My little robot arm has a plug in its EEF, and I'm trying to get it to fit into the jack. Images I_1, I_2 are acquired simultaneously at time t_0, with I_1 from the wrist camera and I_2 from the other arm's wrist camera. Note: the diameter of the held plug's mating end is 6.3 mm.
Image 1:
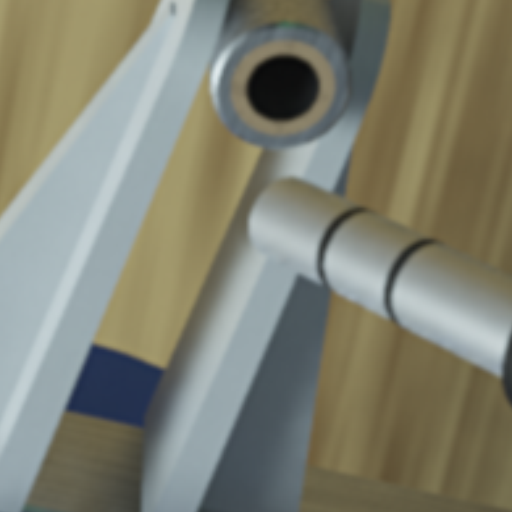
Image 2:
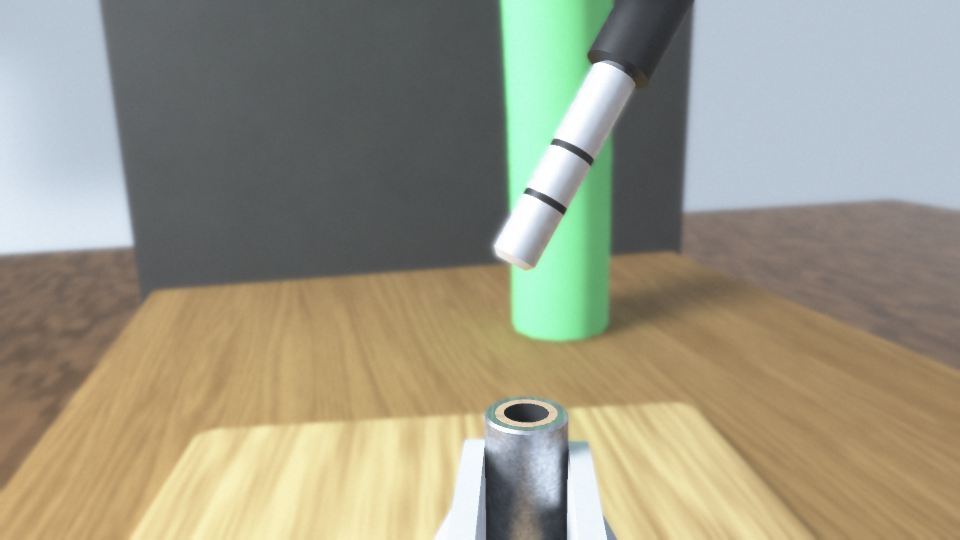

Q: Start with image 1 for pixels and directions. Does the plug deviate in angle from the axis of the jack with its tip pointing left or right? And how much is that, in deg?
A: Left, 32 degrees
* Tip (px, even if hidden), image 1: (275, 212)
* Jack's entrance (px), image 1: (283, 88)
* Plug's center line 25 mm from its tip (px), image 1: (500, 322)
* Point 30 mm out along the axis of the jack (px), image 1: (317, 247)
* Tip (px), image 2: (511, 263)
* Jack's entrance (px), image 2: (526, 412)
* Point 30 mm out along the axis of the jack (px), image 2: (526, 207)
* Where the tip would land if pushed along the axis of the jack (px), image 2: (511, 417)
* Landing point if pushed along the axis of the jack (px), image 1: (254, 96)
